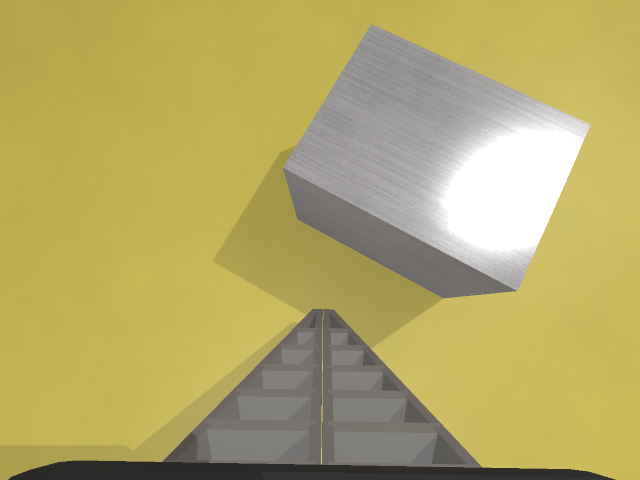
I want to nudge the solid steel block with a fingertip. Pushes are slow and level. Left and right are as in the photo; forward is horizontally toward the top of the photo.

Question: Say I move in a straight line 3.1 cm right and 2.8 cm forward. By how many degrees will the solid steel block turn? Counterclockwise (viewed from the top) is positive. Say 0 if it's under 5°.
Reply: 13
